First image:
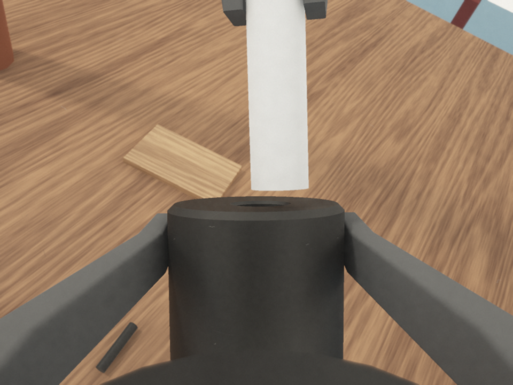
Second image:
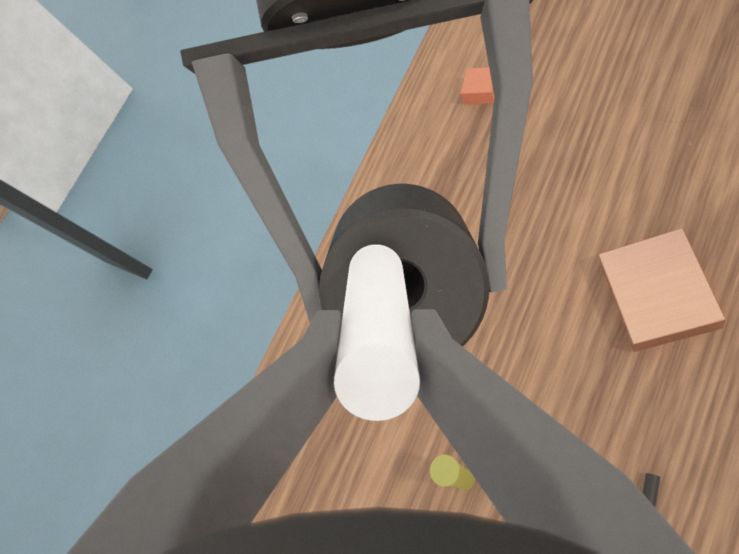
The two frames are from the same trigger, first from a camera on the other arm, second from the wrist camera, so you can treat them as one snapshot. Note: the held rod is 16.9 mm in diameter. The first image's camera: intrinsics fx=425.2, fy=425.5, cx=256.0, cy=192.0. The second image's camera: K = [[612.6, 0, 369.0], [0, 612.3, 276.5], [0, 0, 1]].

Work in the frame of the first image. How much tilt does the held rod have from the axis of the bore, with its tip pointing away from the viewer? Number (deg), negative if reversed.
0
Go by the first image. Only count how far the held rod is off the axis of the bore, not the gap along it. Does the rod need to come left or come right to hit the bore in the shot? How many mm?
Left, 5.9 mm
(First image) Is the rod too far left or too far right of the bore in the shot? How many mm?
Right, 5.9 mm
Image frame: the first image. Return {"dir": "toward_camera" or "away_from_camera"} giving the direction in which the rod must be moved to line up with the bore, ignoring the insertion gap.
{"dir": "away_from_camera"}
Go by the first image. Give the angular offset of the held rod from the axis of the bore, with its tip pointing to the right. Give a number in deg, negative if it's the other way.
1
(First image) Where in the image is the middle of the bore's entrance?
(260, 203)
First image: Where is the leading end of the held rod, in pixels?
(279, 188)
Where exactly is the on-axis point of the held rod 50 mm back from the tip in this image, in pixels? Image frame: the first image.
(275, 13)
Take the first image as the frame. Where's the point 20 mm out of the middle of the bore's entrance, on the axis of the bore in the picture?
(260, 139)
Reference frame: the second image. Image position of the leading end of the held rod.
(375, 270)
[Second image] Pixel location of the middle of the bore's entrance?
(398, 286)
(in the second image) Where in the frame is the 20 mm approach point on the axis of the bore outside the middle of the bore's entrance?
(399, 309)
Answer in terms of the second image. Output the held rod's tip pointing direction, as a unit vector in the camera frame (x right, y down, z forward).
[0.01, -0.30, 0.95]
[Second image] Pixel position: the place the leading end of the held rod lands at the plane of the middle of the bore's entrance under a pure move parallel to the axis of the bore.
(376, 265)
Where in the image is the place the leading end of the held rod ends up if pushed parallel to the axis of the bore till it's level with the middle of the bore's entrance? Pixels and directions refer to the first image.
(279, 206)
